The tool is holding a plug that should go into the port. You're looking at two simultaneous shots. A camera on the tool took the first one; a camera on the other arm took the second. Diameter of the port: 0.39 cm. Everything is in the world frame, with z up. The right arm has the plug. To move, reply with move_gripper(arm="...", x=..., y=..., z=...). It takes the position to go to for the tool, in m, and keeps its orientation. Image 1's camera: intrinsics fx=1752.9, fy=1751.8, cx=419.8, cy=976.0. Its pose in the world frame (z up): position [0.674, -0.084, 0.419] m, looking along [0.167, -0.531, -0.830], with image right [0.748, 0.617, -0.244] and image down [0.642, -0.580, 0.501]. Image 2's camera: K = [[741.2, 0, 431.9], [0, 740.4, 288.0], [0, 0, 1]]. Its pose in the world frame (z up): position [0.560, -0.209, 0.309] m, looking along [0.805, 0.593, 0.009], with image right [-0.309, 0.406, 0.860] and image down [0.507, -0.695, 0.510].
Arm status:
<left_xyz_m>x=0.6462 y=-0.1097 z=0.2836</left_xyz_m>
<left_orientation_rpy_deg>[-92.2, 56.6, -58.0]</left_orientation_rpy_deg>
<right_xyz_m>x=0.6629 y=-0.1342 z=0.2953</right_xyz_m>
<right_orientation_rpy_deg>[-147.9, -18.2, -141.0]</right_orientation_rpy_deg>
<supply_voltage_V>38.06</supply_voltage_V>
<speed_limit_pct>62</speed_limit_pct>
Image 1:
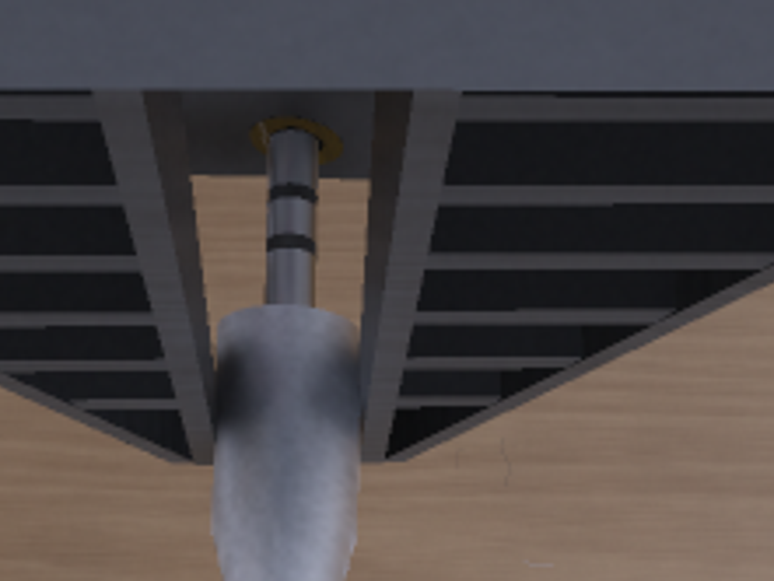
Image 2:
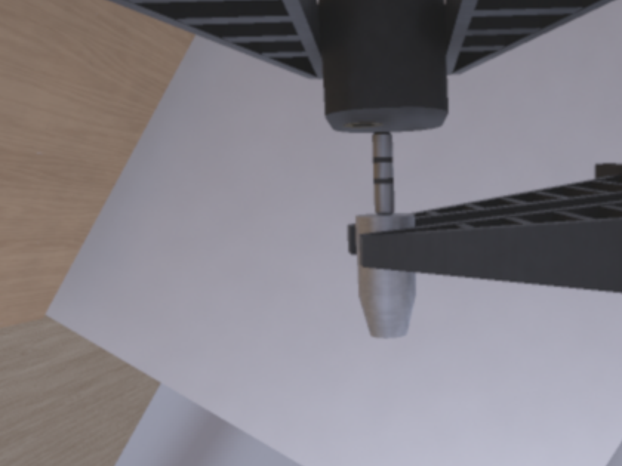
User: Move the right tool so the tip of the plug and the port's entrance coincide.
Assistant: move_gripper(arm="right", x=0.6627, y=-0.1353, z=0.2921)
